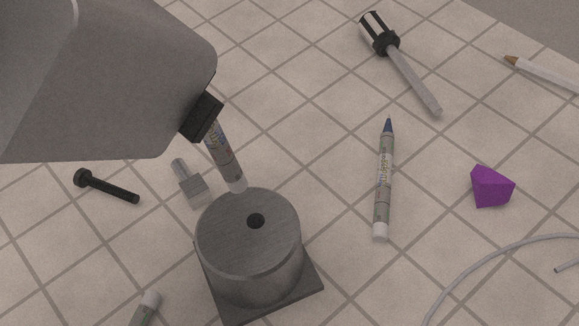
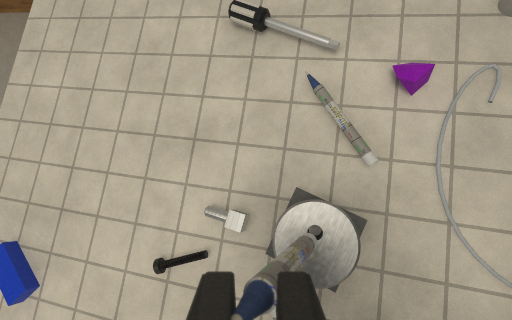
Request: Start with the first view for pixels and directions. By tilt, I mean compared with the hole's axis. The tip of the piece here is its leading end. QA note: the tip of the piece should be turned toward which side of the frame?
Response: Left
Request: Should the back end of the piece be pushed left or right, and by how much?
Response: Right, 8°
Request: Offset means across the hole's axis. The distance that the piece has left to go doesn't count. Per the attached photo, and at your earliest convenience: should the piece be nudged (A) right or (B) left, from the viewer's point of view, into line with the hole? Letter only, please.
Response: A
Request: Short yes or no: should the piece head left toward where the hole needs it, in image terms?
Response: No
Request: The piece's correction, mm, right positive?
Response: 4.7 mm
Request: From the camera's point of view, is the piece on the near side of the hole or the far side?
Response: The far side.
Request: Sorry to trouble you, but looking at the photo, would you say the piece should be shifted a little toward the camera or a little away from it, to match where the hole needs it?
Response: toward
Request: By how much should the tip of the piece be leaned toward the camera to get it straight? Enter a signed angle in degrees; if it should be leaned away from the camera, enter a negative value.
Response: -4°
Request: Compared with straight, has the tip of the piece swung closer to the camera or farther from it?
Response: closer
